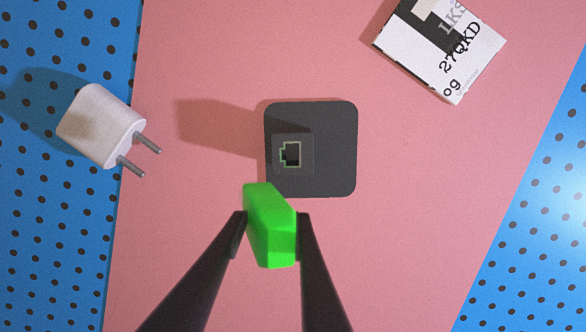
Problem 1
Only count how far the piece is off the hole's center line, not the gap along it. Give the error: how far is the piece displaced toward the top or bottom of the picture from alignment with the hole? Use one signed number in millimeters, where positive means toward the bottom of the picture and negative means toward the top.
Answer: +11.7 mm
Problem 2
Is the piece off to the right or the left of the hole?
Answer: It's off to the left.
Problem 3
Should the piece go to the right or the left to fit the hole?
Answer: It should go to the right.
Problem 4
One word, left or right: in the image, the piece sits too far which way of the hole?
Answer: left
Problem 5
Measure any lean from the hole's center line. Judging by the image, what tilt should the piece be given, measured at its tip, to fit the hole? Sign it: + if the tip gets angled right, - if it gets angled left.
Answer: 18°
